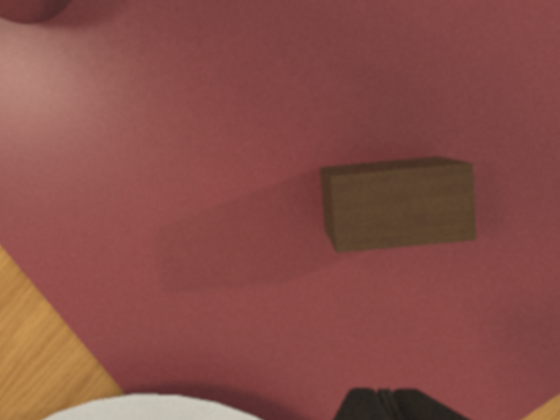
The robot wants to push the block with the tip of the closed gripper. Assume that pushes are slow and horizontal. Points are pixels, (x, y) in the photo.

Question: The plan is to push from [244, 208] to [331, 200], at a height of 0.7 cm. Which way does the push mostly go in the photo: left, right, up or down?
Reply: right

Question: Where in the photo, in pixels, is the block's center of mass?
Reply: [391, 200]

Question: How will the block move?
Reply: It slides along with almost no turn.
